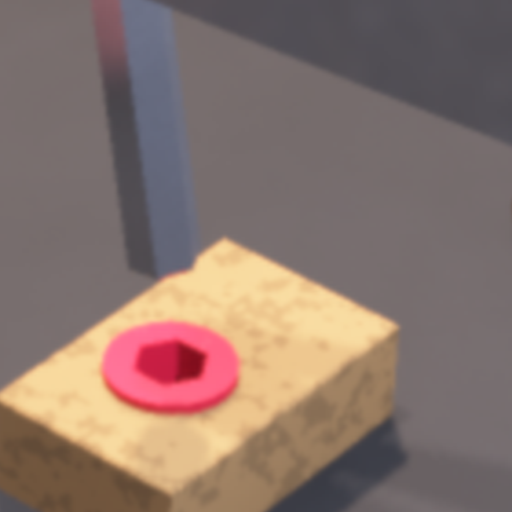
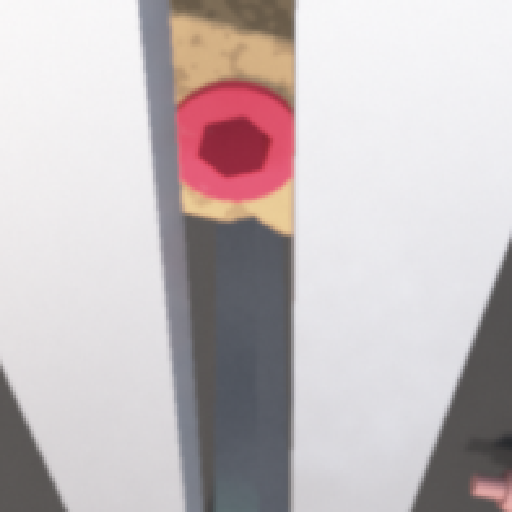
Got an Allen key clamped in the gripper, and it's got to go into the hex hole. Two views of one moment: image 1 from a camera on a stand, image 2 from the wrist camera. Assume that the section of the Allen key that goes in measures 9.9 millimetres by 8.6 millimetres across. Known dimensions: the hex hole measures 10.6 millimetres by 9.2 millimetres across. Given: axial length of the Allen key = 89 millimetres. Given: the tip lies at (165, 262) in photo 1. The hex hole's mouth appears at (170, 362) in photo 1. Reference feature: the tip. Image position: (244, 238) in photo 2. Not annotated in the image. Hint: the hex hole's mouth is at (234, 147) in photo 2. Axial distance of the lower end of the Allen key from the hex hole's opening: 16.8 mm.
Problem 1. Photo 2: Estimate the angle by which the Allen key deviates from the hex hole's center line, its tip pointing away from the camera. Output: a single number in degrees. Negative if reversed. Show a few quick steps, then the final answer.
Tip at (244, 238)
30 mm back along its center line: (246, 441)
If it were straight, that would be at (240, 418)
The difference has a component of 24.1 px away from the camera
At about 5.82 px/mm, that's 24.1 / 5.82 = 4.1 mm
Its rear end leans asin(4.1 / 30) = 8° that way, so its tip points toward the camera
Answer: -8
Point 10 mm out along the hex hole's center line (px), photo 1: (172, 300)
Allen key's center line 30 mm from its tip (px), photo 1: (138, 58)
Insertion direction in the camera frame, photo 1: [-0.02, 0.82, 0.57]
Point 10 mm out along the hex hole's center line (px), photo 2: (233, 198)
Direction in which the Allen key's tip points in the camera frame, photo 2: [-0.02, -0.90, 0.44]
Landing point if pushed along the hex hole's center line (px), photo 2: (246, 150)
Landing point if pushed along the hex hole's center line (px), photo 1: (162, 367)
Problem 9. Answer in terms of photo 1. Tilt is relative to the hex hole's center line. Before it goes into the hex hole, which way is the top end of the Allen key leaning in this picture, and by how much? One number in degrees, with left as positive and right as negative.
8°
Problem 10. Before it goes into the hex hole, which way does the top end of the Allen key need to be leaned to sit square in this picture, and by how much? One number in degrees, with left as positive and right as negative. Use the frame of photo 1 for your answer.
-8°
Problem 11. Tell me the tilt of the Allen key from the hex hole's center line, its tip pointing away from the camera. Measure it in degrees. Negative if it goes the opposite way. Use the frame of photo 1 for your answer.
-2
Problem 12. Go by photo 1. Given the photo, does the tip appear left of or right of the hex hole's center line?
Left
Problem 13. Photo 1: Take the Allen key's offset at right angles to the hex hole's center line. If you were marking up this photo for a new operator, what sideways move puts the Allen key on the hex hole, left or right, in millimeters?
Right, 1.1 mm
